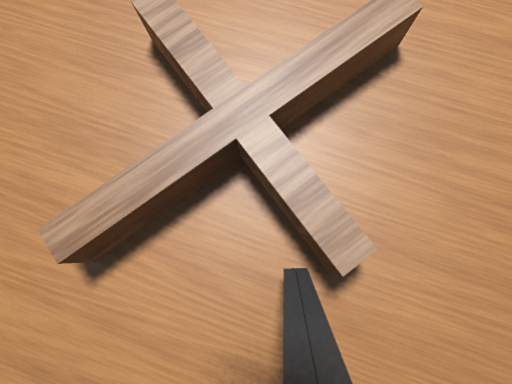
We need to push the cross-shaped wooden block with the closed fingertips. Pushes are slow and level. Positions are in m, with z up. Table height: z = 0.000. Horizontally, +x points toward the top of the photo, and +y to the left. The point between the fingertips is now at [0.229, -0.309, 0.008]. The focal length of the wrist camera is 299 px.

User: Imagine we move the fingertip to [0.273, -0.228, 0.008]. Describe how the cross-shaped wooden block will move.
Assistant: It slides, and turns clockwise by about 20° (seen from above).
